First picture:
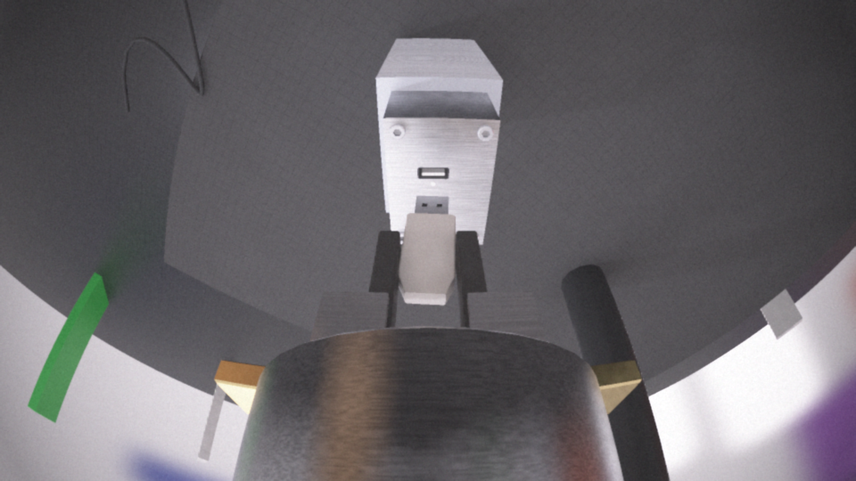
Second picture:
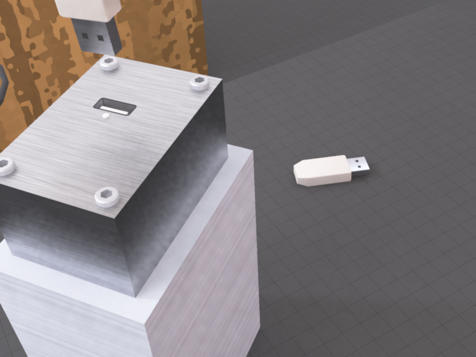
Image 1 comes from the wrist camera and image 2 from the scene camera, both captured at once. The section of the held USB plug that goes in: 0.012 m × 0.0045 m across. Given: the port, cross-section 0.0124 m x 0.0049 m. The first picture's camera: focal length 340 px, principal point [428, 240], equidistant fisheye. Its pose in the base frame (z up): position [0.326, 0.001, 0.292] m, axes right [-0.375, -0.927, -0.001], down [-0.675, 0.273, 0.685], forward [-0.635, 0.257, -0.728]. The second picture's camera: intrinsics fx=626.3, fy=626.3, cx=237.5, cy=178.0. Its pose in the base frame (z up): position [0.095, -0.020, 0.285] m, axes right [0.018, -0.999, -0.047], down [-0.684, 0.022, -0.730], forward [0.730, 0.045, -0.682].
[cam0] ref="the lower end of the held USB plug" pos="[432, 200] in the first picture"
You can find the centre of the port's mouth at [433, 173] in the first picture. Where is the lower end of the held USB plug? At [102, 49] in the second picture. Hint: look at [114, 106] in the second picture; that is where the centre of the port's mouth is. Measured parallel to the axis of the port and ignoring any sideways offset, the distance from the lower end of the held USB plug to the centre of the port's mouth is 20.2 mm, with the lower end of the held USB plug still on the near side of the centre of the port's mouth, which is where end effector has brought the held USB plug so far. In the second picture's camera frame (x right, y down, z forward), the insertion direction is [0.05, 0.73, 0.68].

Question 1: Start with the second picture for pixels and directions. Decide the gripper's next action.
Tilt the held USB plug's back end 4° right, pivoting on its tip. Shift the held USB plug 0.7 mm toward the camera. Then push it straight in.
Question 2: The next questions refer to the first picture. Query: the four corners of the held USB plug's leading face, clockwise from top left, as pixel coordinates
[416, 195], [448, 196], [448, 205], [416, 204]
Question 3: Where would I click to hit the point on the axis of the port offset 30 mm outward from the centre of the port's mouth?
[434, 218]
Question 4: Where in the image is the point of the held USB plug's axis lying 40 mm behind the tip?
[426, 285]
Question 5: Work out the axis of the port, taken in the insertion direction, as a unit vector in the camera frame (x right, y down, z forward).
[0.00, -0.69, 0.73]
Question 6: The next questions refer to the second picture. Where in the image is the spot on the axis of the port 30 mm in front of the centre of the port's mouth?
[95, 20]
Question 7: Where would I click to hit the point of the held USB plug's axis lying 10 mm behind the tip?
[92, 19]
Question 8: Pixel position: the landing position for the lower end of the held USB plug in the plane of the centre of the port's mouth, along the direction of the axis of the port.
[114, 105]
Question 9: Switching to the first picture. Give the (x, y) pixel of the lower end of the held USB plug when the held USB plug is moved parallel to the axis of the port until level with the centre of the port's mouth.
[432, 172]
